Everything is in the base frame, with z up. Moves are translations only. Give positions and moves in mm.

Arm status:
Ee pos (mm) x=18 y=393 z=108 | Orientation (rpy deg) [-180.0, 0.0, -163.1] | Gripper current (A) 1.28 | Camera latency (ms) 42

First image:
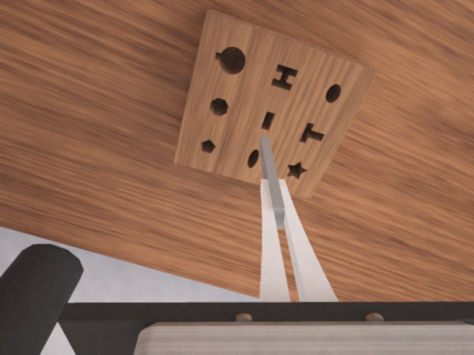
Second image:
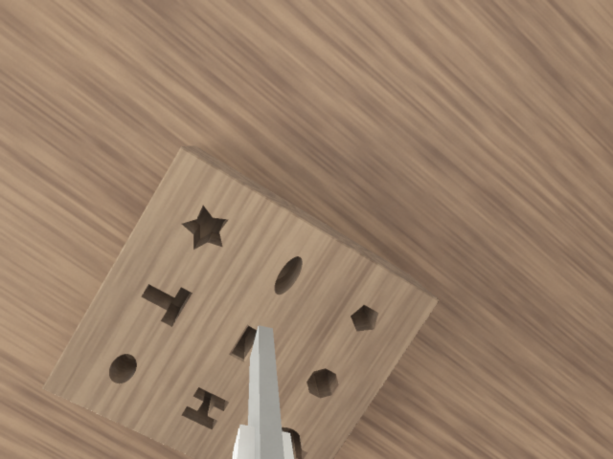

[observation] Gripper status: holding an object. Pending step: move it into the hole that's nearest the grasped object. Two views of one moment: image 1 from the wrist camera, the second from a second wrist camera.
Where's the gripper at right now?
x=18 y=393 z=108
